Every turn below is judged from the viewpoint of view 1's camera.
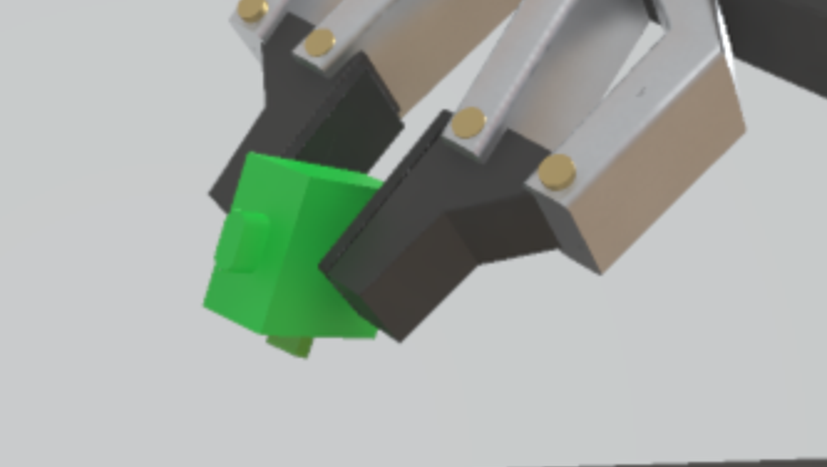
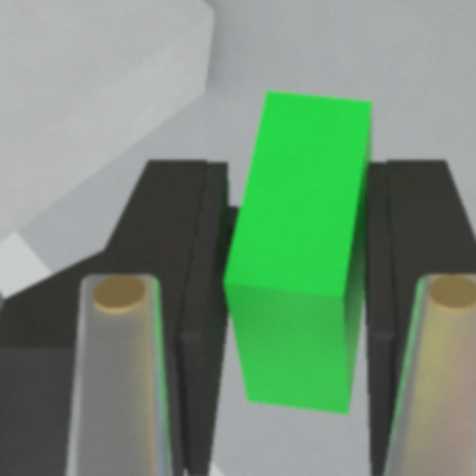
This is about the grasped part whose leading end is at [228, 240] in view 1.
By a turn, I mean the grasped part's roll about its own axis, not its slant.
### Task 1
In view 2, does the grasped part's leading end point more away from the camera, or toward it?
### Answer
Away
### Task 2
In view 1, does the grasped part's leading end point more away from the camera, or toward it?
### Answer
Toward
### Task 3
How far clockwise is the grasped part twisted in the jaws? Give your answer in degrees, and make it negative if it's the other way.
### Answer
-8.0
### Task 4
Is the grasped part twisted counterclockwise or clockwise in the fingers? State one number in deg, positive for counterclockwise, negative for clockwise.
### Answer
8.0
